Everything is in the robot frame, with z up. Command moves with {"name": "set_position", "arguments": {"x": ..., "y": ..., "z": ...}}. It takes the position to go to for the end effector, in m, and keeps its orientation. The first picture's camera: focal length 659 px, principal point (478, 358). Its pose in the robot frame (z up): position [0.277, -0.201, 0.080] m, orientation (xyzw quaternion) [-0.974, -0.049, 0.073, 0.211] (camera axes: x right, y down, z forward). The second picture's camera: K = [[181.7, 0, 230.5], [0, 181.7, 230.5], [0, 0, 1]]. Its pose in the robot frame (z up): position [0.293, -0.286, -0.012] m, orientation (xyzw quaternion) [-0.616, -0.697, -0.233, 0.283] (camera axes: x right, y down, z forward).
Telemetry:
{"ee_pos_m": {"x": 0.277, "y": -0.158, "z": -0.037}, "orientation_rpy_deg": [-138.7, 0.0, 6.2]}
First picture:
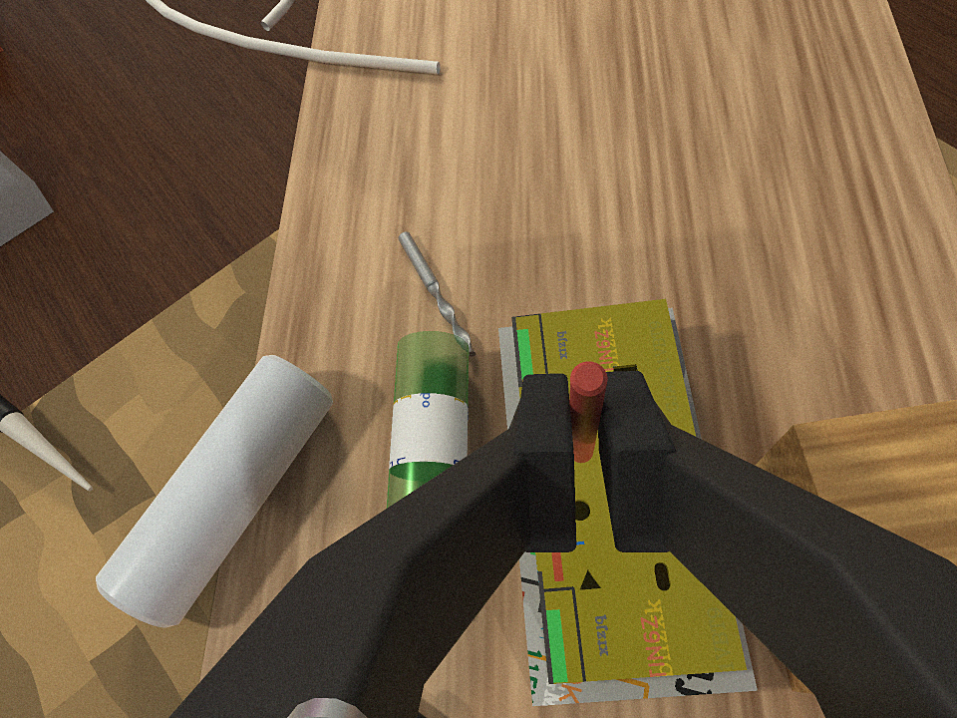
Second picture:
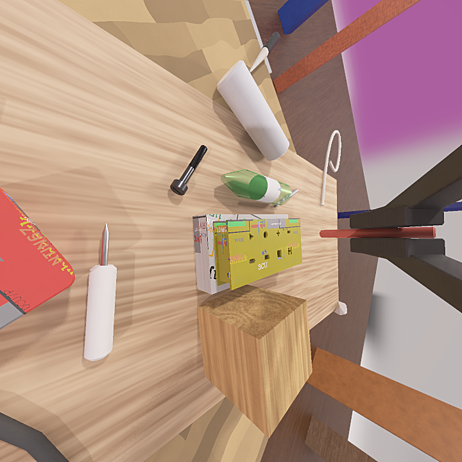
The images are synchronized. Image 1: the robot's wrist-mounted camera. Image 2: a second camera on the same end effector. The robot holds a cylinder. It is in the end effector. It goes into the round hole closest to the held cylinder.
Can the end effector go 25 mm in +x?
{"name": "set_position", "arguments": {"x": 0.302, "y": -0.158, "z": -0.037}}
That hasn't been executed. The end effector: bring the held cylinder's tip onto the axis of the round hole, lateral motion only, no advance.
{"name": "set_position", "arguments": {"x": 0.278, "y": -0.162, "z": -0.037}}
